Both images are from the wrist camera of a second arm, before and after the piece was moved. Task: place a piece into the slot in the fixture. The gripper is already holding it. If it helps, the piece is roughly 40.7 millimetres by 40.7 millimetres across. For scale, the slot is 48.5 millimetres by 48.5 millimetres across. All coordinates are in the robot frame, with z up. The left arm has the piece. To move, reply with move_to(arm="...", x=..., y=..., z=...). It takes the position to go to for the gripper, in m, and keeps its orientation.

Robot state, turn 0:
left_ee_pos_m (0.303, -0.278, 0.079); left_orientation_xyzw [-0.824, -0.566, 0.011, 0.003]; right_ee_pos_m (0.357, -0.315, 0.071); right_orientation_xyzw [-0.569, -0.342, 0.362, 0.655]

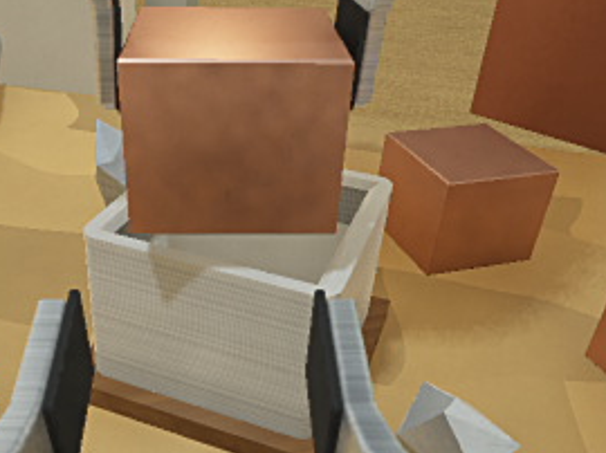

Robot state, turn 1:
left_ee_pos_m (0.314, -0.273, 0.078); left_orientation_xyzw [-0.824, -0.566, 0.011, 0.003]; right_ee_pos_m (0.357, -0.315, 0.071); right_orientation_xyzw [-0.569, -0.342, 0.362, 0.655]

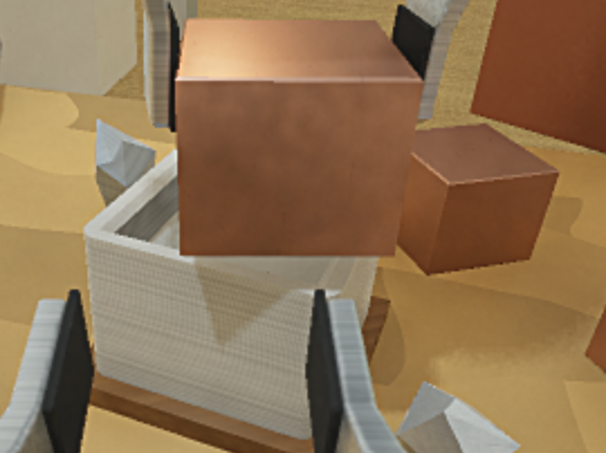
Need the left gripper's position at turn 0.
(0.303, -0.278, 0.079)

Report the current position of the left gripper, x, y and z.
(0.314, -0.273, 0.078)

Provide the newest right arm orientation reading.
[-0.569, -0.342, 0.362, 0.655]
